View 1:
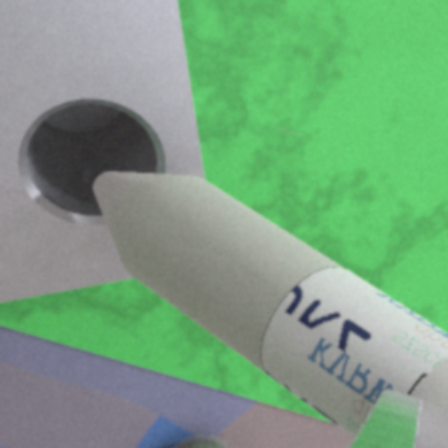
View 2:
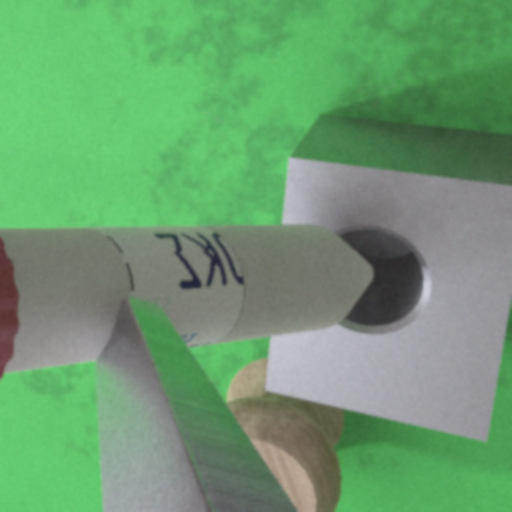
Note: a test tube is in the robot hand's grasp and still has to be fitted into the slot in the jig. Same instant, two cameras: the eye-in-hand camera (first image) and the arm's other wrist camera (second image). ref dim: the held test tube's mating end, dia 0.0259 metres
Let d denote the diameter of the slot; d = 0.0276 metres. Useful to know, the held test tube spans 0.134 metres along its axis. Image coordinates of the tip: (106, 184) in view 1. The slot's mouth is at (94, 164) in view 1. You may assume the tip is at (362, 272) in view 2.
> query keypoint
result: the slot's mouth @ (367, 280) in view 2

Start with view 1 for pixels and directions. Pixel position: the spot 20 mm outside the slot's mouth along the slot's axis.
(102, 199)
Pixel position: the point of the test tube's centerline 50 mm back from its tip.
(255, 286)
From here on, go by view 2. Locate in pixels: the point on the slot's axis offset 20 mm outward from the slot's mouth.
(361, 307)
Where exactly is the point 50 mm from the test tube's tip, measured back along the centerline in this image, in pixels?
(242, 281)
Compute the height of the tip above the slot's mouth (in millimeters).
5 mm
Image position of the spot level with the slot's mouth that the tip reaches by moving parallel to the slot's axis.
(363, 267)
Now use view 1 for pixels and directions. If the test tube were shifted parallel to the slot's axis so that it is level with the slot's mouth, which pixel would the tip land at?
(104, 177)
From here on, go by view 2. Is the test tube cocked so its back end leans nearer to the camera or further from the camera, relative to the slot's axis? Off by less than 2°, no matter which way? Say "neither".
Nearer
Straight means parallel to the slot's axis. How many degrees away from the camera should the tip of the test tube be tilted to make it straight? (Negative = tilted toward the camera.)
-8°
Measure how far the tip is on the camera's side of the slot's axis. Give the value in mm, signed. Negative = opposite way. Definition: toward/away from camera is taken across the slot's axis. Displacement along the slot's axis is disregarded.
3
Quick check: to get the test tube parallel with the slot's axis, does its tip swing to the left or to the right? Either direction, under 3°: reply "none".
Left
